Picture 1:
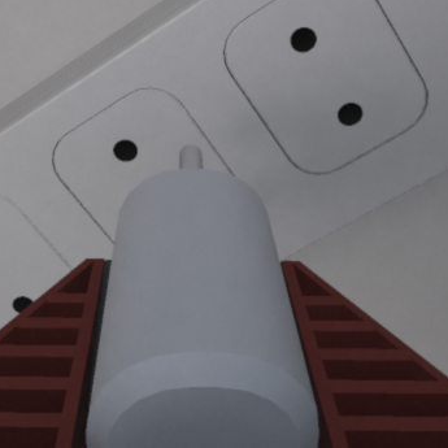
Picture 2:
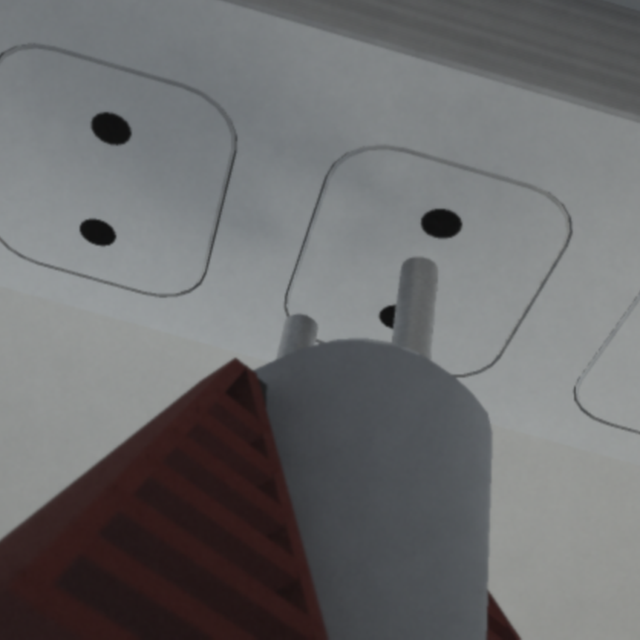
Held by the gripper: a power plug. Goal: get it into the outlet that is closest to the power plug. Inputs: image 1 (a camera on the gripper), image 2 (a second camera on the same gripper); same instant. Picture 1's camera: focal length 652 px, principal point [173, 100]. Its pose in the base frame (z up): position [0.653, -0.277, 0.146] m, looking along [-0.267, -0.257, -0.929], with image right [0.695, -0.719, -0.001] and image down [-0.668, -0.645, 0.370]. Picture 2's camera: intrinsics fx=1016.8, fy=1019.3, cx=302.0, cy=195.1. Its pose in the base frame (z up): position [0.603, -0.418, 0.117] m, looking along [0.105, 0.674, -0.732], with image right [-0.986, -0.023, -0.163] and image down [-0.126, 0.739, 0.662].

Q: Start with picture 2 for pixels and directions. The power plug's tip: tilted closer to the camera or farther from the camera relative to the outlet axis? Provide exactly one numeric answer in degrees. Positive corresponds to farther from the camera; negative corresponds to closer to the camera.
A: 0
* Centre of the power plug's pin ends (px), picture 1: [189, 196]
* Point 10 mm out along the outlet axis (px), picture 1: [149, 208]
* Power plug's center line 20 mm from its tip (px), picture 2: [336, 431]
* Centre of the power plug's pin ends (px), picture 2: [358, 296]
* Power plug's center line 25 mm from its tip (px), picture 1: [192, 274]
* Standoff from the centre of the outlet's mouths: 9.2 mm

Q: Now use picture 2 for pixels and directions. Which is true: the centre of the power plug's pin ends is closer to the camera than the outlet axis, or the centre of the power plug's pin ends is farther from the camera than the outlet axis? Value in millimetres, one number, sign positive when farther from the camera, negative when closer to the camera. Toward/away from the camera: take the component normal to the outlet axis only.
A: -4.0

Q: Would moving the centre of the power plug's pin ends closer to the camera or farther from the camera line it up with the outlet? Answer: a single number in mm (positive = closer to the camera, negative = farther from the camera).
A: -4.0
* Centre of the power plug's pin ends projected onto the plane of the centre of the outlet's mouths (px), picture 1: [188, 174]

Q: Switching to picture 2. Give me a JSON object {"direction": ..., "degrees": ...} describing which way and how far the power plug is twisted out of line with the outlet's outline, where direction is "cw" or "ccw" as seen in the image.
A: {"direction": "cw", "degrees": 35}
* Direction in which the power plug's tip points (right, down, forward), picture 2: [0.16, -0.66, 0.73]
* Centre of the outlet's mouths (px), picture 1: [151, 183]
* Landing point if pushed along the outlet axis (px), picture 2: [367, 244]

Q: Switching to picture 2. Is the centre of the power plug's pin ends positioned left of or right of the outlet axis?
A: Left
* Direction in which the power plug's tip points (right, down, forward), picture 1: [0.00, -0.37, 0.93]
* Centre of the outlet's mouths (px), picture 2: [418, 273]
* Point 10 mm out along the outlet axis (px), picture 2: [412, 330]
